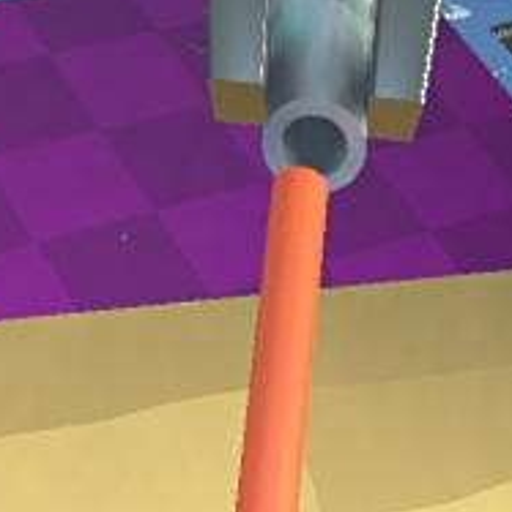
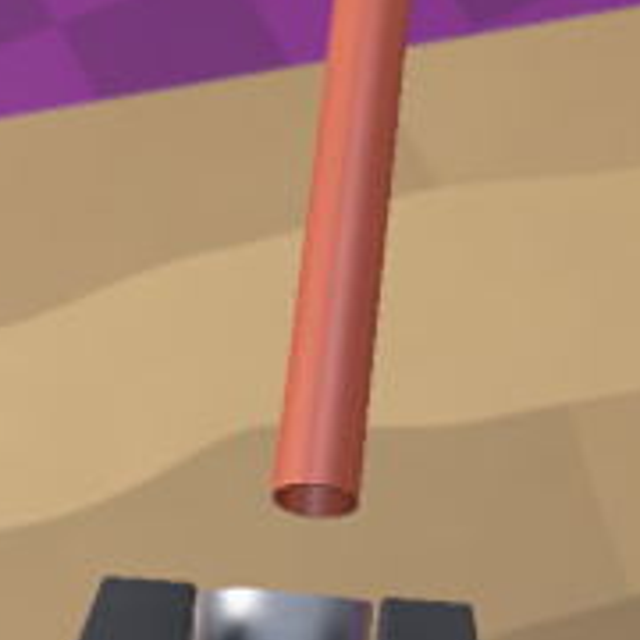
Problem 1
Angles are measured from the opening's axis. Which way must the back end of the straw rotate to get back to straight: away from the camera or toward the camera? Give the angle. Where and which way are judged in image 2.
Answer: Toward the camera, 16°

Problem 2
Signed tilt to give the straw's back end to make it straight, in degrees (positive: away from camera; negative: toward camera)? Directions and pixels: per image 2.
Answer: -16°

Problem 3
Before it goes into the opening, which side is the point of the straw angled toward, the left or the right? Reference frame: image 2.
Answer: It's angled toward the left.

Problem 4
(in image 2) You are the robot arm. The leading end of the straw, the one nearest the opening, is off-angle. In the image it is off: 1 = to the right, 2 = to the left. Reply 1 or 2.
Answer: 2

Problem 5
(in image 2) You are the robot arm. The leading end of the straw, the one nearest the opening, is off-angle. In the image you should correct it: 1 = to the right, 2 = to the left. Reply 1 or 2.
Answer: 1

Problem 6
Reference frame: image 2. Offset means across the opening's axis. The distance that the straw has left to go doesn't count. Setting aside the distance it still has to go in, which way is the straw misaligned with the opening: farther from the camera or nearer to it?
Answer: Farther

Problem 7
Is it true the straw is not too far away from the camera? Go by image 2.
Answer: No

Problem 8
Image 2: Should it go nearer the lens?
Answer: Yes

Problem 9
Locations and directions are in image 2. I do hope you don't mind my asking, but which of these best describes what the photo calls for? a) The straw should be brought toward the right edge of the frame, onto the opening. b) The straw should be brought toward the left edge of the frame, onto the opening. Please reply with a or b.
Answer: b
